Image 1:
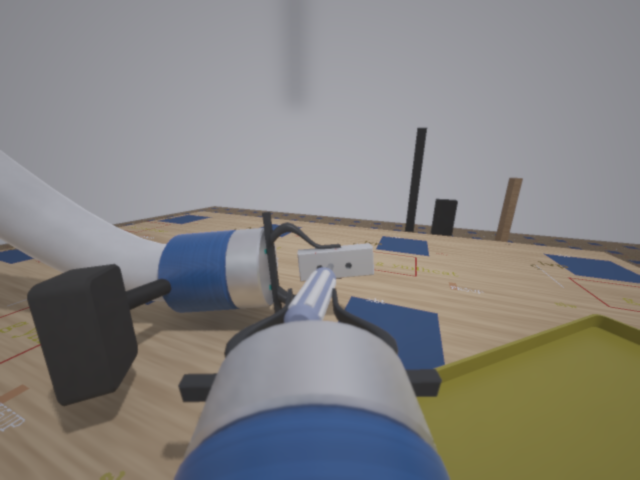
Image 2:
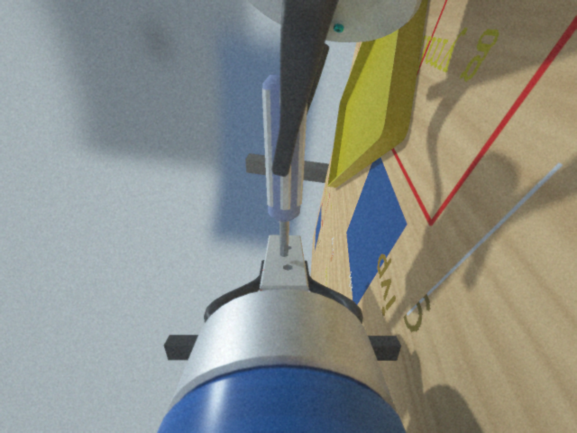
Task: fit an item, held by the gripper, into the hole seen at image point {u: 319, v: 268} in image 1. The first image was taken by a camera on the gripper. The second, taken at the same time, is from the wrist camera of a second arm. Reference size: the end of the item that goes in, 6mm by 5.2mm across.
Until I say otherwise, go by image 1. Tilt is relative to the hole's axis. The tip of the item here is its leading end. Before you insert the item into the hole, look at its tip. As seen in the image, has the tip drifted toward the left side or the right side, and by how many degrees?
The right side, 13.2 degrees
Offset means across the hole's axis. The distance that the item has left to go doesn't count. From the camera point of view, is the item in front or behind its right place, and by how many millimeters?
In front, 1.4 mm
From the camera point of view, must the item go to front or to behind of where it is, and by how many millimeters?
To behind, 1.4 mm
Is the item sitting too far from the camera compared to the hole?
No
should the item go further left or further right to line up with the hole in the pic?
further left
